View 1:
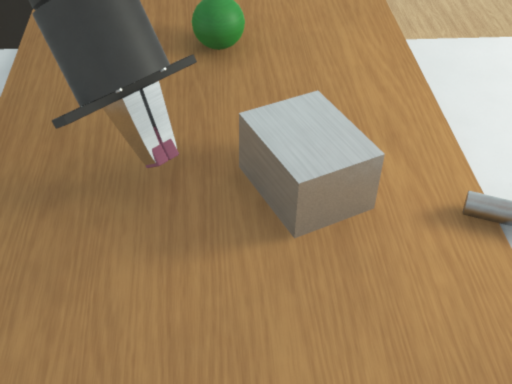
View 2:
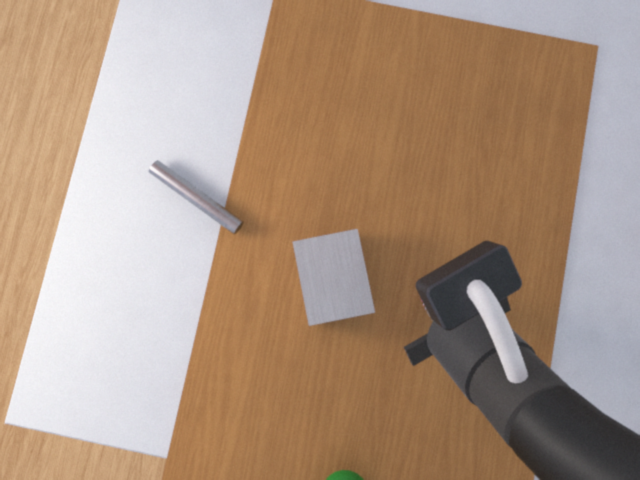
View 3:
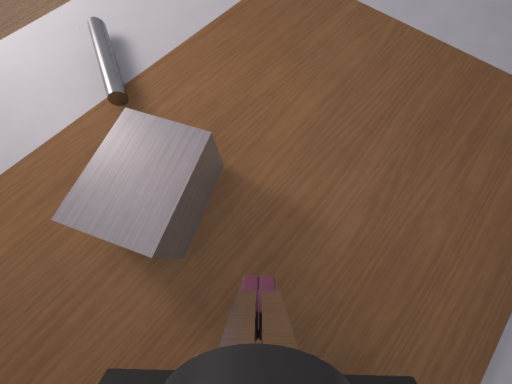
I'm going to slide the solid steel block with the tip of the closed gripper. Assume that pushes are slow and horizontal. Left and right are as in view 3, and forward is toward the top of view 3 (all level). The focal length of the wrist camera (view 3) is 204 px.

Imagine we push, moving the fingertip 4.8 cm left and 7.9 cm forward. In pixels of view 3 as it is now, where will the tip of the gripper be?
(189, 165)

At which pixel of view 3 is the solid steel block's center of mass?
(155, 186)

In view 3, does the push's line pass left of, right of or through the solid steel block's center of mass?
Right of it

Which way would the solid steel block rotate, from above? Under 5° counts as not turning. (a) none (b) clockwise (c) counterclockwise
c
